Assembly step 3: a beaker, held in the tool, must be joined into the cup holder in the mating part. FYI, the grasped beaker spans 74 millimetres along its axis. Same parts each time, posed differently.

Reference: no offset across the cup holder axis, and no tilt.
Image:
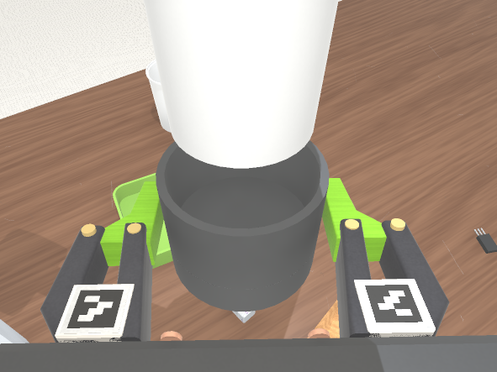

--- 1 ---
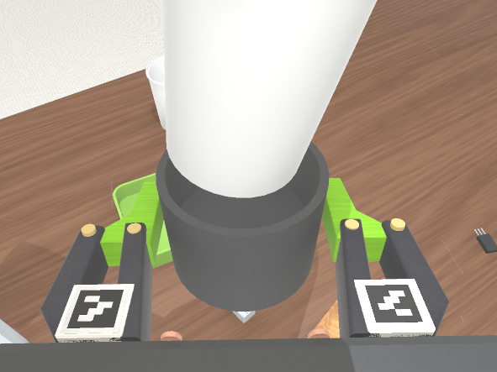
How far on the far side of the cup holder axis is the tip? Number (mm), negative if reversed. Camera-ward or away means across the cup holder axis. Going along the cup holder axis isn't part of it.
0
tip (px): (234,144)
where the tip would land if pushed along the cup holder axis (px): (235,168)

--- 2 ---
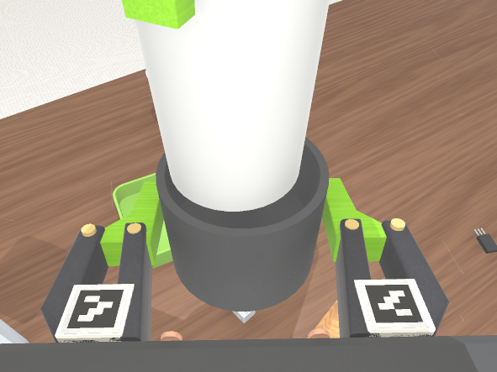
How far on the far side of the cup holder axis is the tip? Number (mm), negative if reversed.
0
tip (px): (234,163)
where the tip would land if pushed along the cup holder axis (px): (234,168)

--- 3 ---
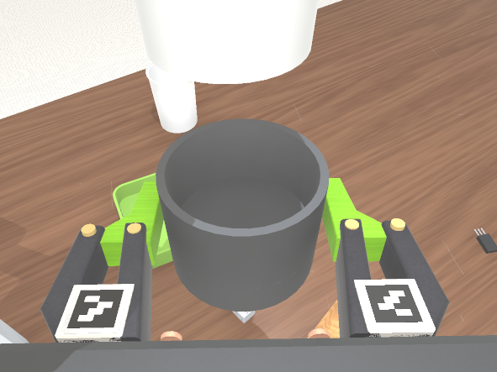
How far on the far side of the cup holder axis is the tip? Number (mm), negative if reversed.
2
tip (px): (228,40)
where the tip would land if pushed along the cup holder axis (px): (232,166)

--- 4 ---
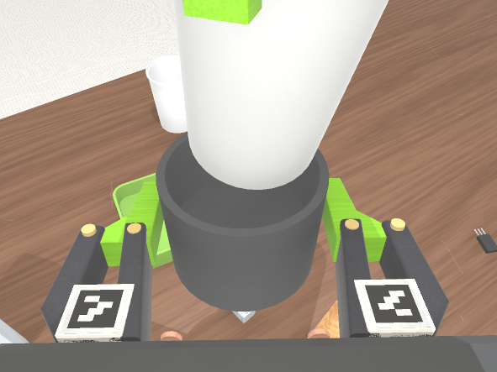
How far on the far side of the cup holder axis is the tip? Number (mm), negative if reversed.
9
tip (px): (252,134)
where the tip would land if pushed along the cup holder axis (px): (252,153)

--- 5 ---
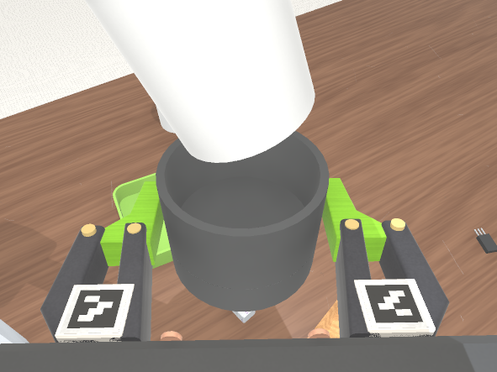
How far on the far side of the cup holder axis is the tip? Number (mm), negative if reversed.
4
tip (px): (246,113)
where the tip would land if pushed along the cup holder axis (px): (246,161)

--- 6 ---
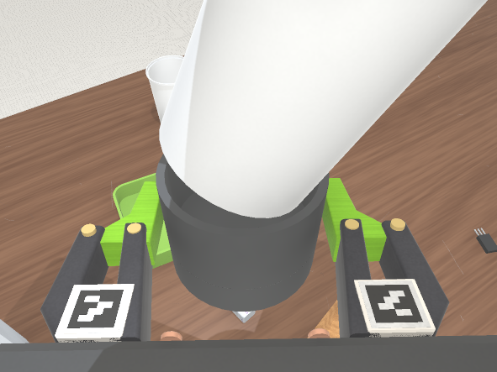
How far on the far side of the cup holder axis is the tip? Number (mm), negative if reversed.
-18
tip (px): (236,154)
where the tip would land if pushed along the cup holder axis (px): (237,206)

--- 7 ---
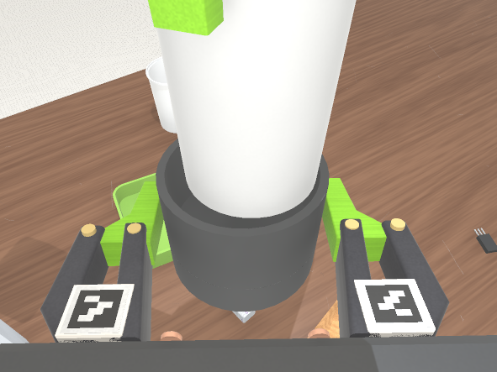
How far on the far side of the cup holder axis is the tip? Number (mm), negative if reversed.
-2
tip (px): (250,169)
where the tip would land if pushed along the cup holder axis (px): (250,172)
